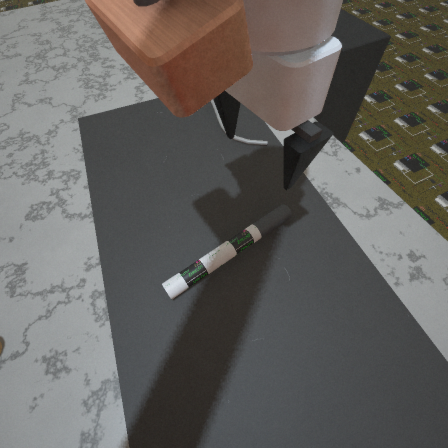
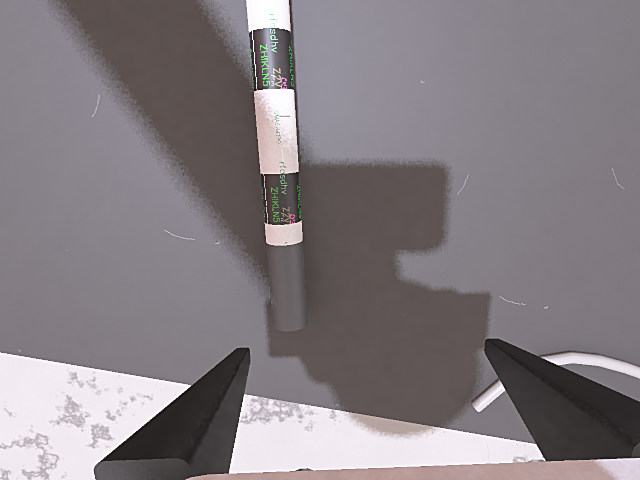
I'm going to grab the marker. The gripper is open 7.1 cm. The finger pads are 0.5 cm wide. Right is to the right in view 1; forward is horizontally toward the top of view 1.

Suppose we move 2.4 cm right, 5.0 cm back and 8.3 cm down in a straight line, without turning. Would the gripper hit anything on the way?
Yes
